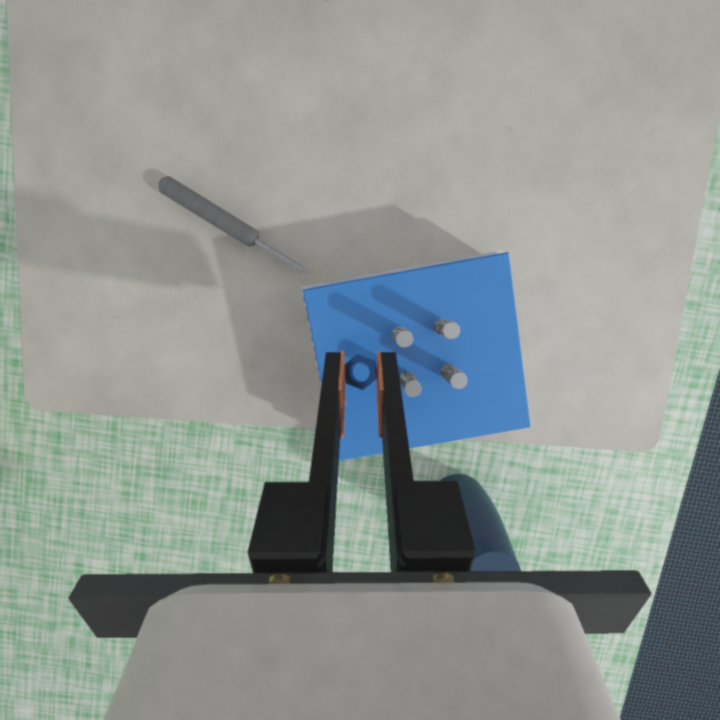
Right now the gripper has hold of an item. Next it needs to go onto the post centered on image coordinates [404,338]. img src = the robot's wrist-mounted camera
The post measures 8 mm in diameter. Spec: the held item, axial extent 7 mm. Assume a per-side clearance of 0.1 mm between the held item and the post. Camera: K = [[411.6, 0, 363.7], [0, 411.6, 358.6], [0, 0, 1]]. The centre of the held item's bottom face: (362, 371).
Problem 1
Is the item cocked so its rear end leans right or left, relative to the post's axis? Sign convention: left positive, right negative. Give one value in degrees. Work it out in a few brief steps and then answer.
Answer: Leading end at (362, 371)
10 mm back along its center line: (358, 372)
If it were straight, that would be at (362, 375)
The difference has a component of 4.1 px left
At about 2.5 px/mm, that's 4.1 / 2.5 = 1.6 mm
Its rear end leans asin(1.6 / 10) = 9° that way, so its leading end points right
So: 9
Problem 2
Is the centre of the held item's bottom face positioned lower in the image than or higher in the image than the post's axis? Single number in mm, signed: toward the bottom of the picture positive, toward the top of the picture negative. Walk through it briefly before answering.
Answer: Leading end at (362, 371), post at (404, 338)
Gap along the axis ≈ 8.3 mm
Pushed straight on, it lands at (362, 368)
Its miss has a component of 29.2 px toward the bottom of the picture
Scale that way ≈ 2.24 px/mm
Offset = 29.2 / 2.24 = 13.0 mm
So: 13.0
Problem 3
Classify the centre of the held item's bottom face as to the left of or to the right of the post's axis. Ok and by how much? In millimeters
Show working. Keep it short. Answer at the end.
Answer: Leading end at (362, 371), post at (404, 338)
Gap along the axis ≈ 8.3 mm
Pushed straight on, it lands at (362, 368)
Its miss has a component of 42.4 px left
Scale that way ≈ 2.26 px/mm
Offset = 42.4 / 2.26 = 18.8 mm
So: Left, 18.8 mm
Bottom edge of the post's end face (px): (404, 347)
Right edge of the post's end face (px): (413, 338)
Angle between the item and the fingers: 33°
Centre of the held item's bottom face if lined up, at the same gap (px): (406, 340)
